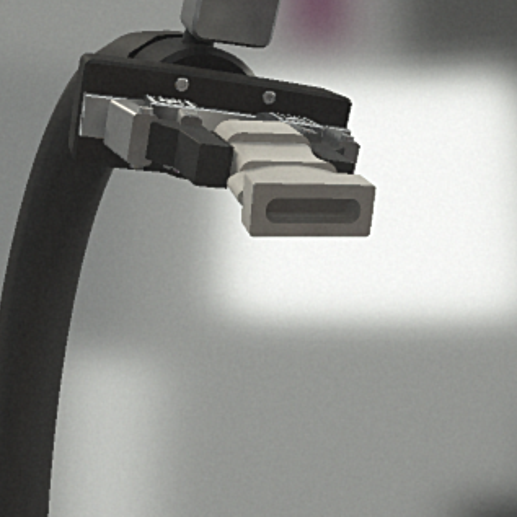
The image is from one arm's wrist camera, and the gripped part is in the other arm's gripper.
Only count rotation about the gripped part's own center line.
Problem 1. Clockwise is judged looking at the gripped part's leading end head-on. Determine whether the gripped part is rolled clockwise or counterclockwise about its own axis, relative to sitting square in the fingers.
Counterclockwise

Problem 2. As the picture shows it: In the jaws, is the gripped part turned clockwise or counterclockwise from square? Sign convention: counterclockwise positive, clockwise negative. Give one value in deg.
6.7

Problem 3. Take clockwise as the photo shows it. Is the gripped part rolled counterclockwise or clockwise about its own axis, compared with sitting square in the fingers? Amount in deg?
Counterclockwise, 6.7°

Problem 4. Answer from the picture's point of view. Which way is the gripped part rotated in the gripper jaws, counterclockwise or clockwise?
Counterclockwise
